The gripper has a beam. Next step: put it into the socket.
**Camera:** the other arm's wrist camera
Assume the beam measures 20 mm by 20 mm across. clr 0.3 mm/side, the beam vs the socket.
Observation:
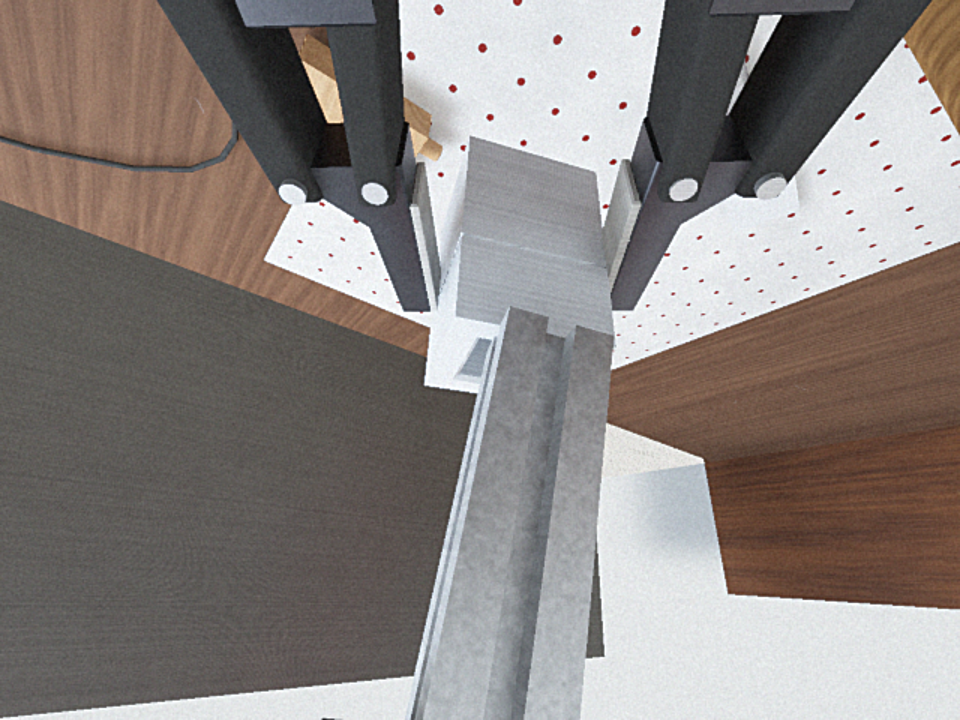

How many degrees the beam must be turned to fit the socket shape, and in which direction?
5° clockwise
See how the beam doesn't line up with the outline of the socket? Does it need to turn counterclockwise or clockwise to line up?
clockwise
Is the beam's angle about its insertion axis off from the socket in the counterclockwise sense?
Yes.
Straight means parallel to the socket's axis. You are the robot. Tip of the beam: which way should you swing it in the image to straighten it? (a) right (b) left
b
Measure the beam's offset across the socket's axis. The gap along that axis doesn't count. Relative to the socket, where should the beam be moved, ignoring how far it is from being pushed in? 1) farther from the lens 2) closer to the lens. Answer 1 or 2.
1
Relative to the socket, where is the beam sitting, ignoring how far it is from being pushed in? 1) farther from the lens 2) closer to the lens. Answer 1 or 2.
2
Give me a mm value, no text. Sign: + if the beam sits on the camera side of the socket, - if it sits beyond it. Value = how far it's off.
16.0
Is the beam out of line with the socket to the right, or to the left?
right
